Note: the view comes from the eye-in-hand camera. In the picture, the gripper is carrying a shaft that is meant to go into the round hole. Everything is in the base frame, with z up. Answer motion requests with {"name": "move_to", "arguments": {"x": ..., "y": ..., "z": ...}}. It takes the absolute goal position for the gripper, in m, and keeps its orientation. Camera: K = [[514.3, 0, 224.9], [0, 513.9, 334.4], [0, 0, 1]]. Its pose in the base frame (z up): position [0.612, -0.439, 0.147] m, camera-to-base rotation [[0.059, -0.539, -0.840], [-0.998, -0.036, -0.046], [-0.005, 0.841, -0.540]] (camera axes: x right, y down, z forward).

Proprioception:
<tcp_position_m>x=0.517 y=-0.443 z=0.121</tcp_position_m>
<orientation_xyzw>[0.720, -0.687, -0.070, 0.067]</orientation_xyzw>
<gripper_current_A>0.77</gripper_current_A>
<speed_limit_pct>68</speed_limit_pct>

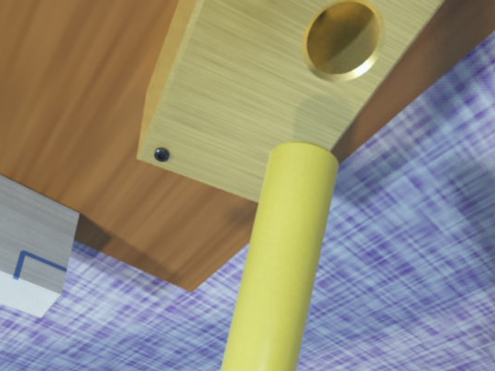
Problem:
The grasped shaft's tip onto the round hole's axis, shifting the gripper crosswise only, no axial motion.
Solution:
{"name": "move_to", "arguments": {"x": 0.526, "y": -0.452, "z": 0.121}}
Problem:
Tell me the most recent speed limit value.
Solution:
68%
